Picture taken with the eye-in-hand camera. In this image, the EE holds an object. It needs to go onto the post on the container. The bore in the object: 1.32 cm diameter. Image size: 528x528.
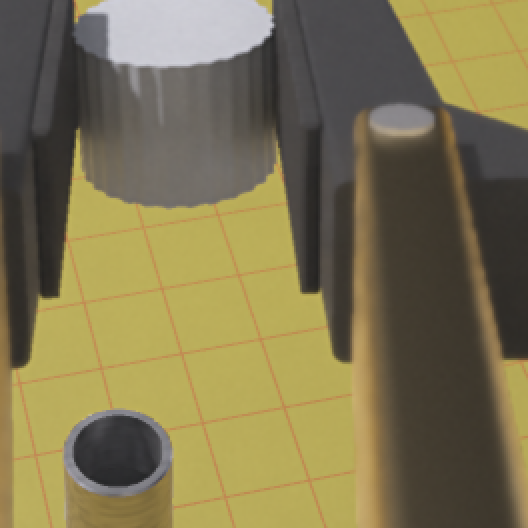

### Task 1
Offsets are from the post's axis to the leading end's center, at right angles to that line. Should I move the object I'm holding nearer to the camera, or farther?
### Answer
I should move it nearer.

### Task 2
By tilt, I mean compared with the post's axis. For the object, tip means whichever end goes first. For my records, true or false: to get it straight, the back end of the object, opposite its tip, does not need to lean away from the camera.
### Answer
True

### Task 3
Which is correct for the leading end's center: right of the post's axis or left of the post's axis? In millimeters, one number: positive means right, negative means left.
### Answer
6.3

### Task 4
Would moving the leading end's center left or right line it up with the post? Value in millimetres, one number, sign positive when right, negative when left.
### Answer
-6.3

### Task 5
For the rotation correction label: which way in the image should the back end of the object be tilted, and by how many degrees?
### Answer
Right, 3°

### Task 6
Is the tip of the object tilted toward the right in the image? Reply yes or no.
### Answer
yes
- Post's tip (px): (117,450)
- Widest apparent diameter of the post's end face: 110 px
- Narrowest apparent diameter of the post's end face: 88 px
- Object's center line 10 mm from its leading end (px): (174,66)
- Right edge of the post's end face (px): (172,450)
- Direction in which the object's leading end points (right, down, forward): [0.05, 0.92, 0.39]
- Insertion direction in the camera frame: [0.01, 0.79, 0.61]
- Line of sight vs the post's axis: 39°
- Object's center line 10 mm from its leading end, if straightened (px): (179,80)
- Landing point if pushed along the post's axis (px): (176,400)
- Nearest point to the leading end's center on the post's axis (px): (112,209)
